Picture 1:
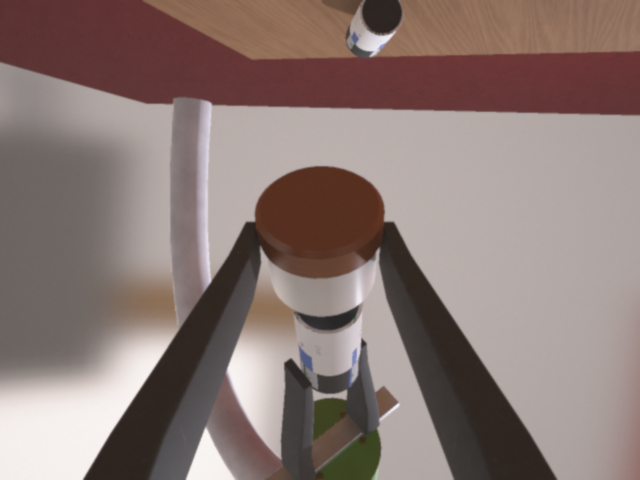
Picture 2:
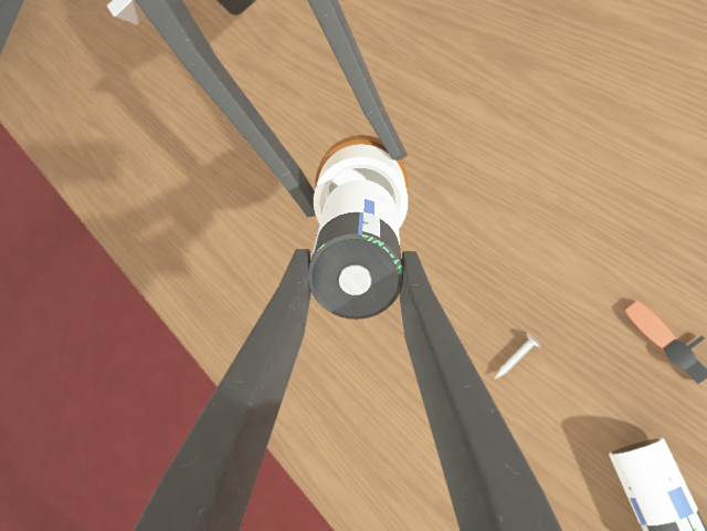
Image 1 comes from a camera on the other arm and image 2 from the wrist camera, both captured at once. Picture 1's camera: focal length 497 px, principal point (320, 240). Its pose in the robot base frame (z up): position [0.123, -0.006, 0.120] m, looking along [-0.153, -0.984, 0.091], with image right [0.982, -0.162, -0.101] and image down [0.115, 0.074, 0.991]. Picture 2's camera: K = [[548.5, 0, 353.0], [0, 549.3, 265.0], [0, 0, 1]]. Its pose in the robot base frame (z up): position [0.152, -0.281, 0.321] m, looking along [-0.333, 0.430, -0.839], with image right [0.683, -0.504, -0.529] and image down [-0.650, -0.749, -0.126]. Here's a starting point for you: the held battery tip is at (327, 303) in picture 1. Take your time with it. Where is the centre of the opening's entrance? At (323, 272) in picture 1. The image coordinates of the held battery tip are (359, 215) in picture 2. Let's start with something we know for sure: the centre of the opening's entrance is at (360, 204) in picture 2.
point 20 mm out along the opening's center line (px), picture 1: (324, 305)
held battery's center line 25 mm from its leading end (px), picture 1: (328, 337)
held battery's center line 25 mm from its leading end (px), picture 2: (357, 242)
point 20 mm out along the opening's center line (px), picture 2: (359, 222)
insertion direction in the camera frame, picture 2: [0.03, -0.43, 0.90]
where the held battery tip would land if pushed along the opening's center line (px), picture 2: (360, 199)
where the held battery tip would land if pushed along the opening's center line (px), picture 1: (326, 275)
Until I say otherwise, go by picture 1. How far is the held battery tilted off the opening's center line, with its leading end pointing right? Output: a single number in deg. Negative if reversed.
0
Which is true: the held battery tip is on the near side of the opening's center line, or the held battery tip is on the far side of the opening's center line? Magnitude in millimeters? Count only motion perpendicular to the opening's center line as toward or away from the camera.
near side, 1.4 mm
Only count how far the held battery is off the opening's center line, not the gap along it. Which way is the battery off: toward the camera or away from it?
Toward the camera, 1.4 mm.
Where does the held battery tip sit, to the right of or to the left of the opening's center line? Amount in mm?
right, 1.0 mm
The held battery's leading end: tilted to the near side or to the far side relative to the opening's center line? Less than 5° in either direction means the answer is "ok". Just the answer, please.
ok
